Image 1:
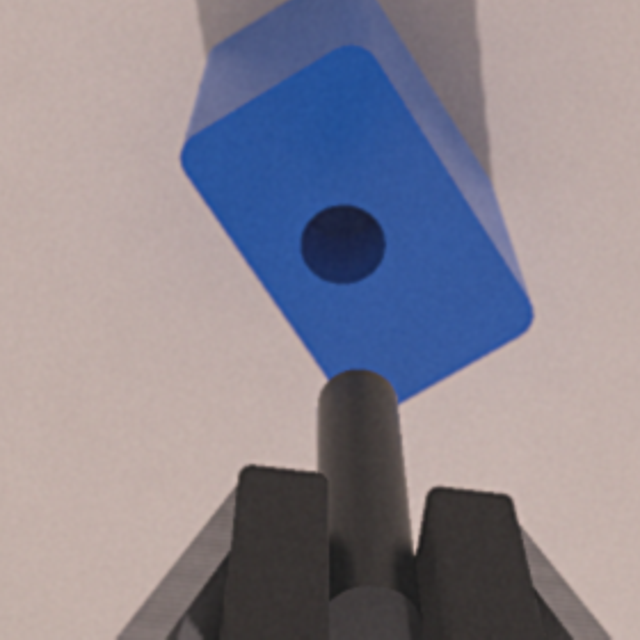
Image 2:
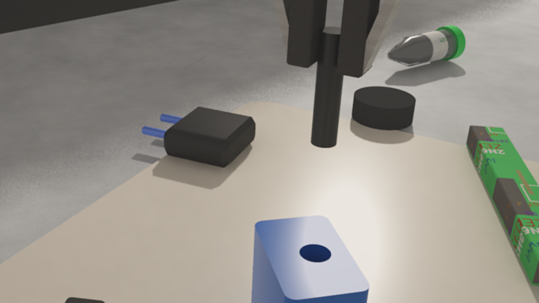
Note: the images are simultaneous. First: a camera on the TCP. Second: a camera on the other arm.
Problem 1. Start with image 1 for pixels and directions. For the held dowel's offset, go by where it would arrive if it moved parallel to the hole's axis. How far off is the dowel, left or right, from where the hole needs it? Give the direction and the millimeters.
1 mm right
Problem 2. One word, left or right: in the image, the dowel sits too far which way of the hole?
right
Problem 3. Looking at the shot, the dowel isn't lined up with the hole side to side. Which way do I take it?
Left
